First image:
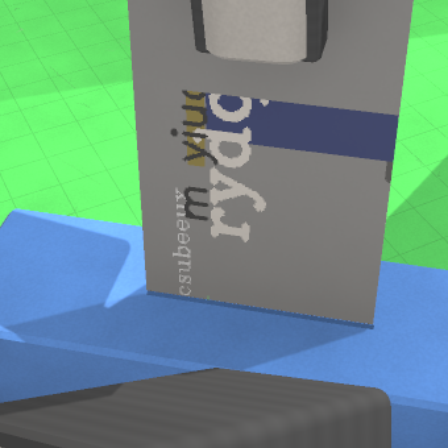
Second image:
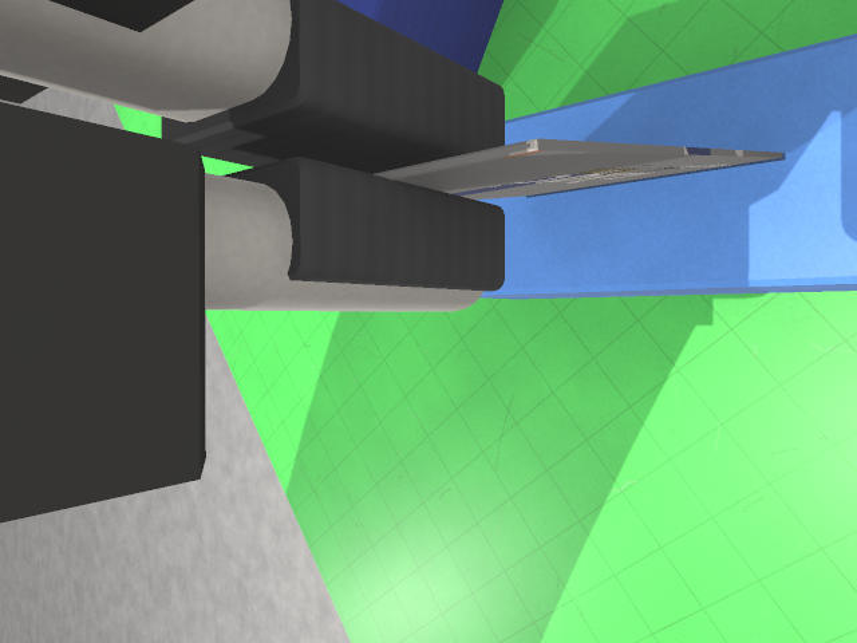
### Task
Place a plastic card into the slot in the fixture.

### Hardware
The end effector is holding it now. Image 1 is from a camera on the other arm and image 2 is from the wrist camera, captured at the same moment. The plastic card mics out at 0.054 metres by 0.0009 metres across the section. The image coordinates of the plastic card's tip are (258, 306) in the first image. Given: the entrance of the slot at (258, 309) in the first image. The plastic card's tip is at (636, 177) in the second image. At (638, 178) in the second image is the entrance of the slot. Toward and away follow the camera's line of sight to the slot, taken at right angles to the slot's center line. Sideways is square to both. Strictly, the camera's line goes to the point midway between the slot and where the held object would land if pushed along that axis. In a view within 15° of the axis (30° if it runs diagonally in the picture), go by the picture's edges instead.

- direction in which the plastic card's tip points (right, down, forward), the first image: [-0.04, 0.83, 0.55]
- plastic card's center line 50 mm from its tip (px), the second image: (502, 182)
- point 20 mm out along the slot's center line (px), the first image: (256, 248)
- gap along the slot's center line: 1.1 mm

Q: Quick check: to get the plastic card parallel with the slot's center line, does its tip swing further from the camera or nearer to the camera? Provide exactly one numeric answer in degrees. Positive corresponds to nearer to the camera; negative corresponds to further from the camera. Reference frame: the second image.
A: 5

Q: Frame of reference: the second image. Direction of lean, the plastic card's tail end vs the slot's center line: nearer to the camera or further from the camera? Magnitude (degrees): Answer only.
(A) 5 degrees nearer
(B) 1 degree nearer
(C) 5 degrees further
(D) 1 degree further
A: A

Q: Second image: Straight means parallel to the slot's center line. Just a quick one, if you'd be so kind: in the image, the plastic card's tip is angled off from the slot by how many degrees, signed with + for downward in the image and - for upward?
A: -9°
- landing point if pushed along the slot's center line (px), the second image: (638, 178)
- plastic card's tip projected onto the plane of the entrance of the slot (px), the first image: (258, 309)
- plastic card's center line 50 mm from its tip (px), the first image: (263, 108)
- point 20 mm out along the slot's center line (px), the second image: (594, 160)

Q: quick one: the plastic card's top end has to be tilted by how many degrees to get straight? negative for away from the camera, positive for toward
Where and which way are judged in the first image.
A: +10°

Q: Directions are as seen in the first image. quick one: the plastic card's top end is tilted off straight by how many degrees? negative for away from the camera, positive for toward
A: -10°
